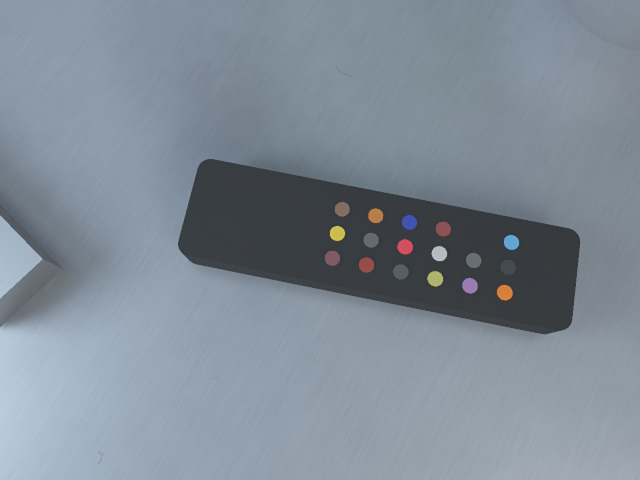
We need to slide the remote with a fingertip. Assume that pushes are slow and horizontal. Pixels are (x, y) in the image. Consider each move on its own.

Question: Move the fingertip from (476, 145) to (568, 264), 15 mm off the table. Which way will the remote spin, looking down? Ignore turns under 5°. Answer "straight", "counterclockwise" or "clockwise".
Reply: clockwise

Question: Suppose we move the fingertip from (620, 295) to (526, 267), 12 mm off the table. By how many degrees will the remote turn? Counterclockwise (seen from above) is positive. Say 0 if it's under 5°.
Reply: 0

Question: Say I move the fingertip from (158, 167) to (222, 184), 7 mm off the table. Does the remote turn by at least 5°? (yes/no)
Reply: no

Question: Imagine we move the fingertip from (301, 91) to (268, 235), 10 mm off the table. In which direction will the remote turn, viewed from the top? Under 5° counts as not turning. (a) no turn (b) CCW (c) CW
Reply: b

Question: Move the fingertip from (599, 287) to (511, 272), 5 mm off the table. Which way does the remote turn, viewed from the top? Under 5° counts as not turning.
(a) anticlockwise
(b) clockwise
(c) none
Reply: c

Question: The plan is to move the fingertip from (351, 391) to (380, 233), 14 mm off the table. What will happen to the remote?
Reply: It slides along with almost no turn.

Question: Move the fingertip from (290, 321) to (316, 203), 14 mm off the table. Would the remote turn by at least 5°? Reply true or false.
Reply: true

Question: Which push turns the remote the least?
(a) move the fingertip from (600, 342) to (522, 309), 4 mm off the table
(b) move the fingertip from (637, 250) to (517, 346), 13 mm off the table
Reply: (a)

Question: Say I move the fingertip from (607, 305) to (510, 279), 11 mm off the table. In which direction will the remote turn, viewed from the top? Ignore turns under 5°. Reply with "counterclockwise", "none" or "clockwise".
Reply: none
